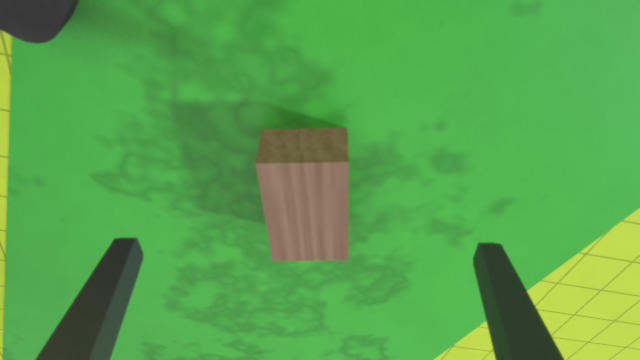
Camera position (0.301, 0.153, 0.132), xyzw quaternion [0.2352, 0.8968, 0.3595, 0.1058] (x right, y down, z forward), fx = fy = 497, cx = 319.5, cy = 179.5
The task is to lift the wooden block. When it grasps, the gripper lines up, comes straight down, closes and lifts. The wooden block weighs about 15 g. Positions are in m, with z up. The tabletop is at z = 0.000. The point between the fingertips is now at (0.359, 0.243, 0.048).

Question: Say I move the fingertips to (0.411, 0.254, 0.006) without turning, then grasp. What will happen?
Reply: A finger hits the wooden block on the way in.

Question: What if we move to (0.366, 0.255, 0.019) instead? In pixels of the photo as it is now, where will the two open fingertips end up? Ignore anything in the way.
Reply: (175, 201) and (447, 204)

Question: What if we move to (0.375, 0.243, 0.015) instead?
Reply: (133, 181) and (408, 184)
